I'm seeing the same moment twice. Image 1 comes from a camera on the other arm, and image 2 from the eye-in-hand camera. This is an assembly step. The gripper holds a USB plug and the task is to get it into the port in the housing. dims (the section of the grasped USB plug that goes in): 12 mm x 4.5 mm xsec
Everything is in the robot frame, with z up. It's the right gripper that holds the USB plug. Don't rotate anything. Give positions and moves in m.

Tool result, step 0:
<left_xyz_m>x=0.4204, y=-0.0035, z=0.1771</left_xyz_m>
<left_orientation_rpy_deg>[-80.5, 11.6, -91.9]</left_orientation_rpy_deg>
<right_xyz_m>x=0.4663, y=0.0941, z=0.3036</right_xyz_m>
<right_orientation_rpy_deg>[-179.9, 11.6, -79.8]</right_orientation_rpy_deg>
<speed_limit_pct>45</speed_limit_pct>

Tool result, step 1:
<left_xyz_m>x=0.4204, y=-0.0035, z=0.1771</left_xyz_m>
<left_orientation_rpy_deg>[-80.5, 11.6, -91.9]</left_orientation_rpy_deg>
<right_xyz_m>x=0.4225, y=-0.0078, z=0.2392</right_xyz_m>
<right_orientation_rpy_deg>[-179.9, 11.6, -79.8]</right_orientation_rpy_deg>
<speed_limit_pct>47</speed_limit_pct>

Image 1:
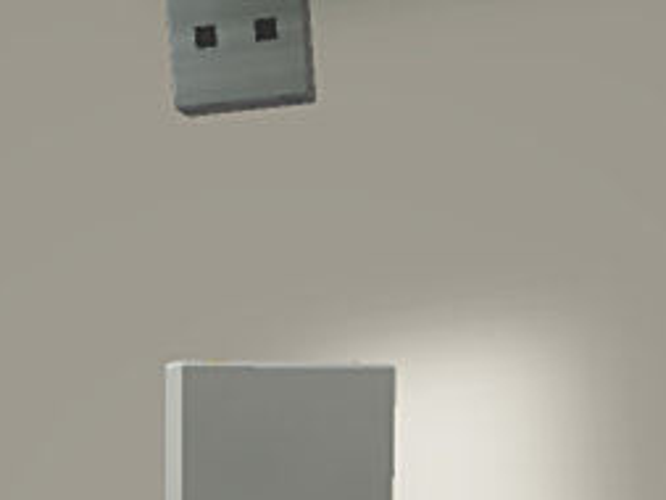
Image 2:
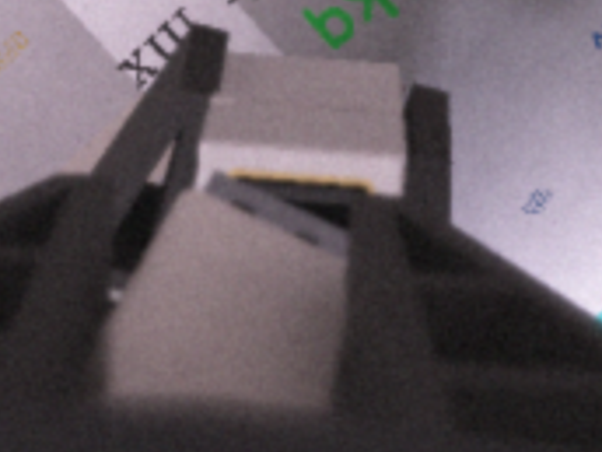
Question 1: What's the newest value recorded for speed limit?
47%
